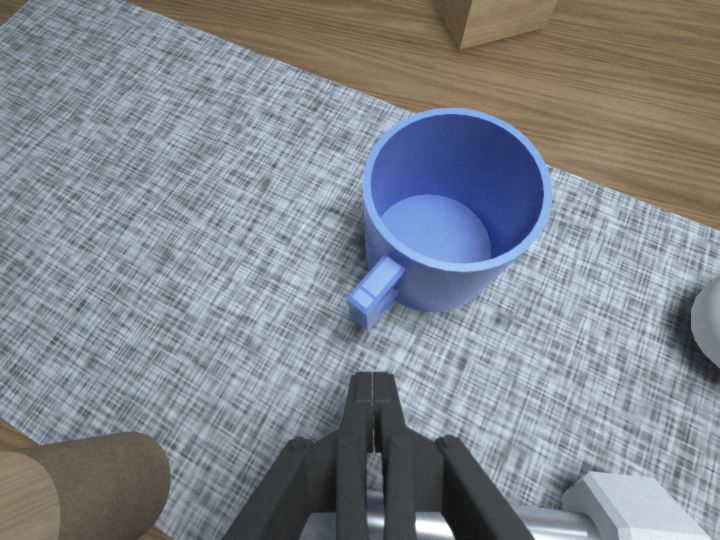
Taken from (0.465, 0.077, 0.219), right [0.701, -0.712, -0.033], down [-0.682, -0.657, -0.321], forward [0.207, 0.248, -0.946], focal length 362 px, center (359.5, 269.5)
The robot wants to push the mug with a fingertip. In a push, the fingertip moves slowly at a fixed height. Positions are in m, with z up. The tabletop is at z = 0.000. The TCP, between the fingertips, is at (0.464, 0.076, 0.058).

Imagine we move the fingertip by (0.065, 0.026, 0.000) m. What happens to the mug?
It slides along with almost no turn.

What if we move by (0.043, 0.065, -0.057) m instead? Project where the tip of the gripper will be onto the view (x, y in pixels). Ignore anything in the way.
(346, 268)

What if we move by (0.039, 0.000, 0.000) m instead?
(433, 329)

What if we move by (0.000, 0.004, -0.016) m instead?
(366, 388)

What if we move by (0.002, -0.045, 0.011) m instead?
(466, 482)

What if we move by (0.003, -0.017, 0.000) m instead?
(408, 419)

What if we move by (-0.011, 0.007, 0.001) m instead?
(341, 403)

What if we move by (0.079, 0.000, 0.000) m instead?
(490, 267)
